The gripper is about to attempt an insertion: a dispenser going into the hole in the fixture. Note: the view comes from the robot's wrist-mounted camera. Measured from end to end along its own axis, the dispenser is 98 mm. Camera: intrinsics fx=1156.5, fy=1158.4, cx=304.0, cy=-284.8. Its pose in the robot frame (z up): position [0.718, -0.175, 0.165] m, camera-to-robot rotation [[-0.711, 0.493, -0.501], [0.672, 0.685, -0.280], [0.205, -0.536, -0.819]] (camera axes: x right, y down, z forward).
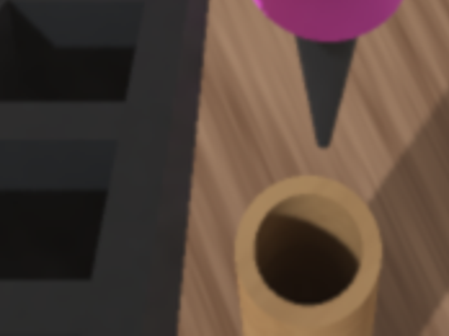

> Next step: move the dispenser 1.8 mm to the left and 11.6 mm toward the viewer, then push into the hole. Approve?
Yes. It's already straight, so go ahead.
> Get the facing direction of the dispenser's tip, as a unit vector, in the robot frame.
[0.00, 0.29, -0.96]
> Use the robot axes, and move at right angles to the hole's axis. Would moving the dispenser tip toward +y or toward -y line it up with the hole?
+y
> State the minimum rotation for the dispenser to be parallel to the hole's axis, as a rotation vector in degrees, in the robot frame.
[0, 0, 0]
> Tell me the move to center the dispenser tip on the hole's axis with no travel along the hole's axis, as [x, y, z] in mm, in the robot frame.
[9.6, 6.5, 2.0]
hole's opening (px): [308, 248]
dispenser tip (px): [323, 141]
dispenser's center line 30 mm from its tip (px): [326, 26]
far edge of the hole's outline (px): [309, 193]
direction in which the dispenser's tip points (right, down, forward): [0.00, 0.71, 0.70]
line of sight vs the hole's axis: 21°
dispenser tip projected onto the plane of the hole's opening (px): [322, 163]
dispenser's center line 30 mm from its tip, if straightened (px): [326, 26]
